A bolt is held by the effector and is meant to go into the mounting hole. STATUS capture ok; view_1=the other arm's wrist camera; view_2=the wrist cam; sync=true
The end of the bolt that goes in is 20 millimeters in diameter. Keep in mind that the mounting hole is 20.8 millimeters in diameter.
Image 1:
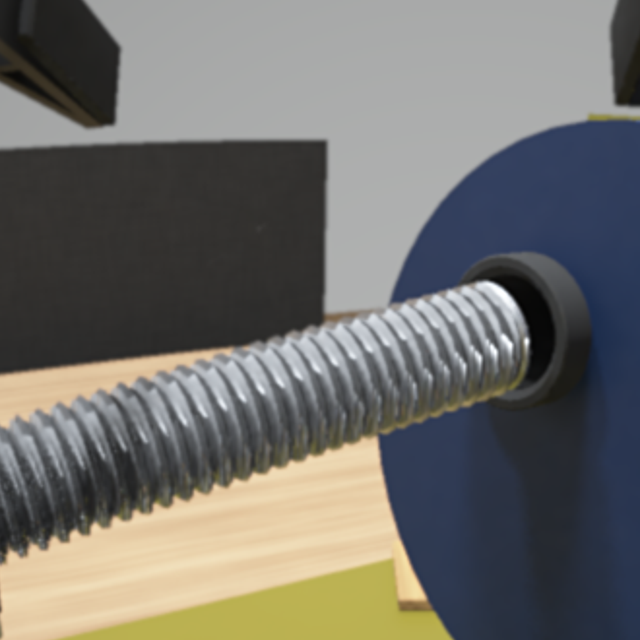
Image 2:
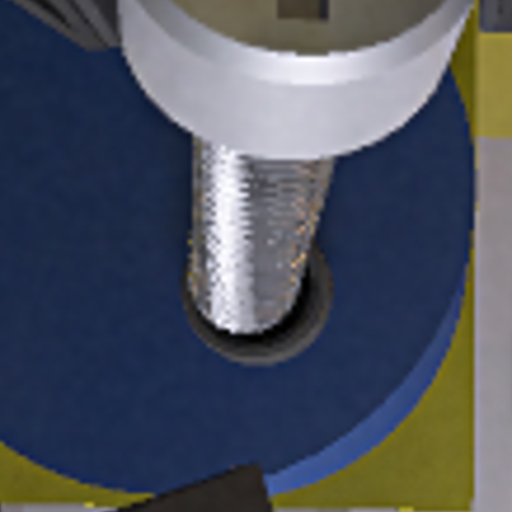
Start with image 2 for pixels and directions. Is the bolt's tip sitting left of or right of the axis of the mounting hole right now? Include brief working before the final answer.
Tip at (244, 282), mounting hole at (254, 285)
Gap along the axis ≈ 3.5 mm
Pushed straight in, it lands at (247, 286)
Its miss has a component of 7.2 px left
Scale that way ≈ 5.38 px/mm
Offset = 7.2 / 5.38 = 1.3 mm
Answer: left
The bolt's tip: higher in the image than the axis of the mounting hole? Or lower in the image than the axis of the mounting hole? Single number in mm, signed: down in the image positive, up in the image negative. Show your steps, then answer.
Tip at (244, 282), mounting hole at (254, 285)
Gap along the axis ≈ 3.5 mm
Pushed straight in, it lands at (247, 286)
Its miss has a component of 0.8 px down in the image
Scale that way ≈ 5.35 px/mm
Offset = 0.8 / 5.35 = 0.1 mm
Answer: 0.1
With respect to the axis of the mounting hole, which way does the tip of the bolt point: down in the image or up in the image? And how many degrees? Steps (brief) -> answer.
Tip at (244, 282)
50 mm back along its center line: (261, 168)
If it were straight, that would be at (193, 219)
The difference has a component of 52.3 px up in the image
At about 6.73 px/mm, that's 52.3 / 6.73 = 7.8 mm
Its back end leans asin(7.8 / 50) = 9° that way, so its tip points down in the image
Answer: down, 9°
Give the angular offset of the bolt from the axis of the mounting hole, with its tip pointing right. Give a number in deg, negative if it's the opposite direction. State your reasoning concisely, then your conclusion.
Tip at (244, 282)
50 mm back along its center line: (261, 168)
If it were straight, that would be at (193, 219)
The difference has a component of 65.0 px right
At about 6.88 px/mm, that's 65.0 / 6.88 = 9.4 mm
Its back end leans asin(9.4 / 50) = 11° that way, so its tip points left
Answer: -11
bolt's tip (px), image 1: (496, 335)
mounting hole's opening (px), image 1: (504, 333)
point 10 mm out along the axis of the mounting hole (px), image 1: (465, 340)
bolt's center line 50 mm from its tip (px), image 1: (233, 416)
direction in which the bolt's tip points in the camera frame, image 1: [0.80, -0.30, 0.51]
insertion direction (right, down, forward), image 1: [0.68, -0.21, 0.70]
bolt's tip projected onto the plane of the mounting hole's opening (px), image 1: (509, 333)
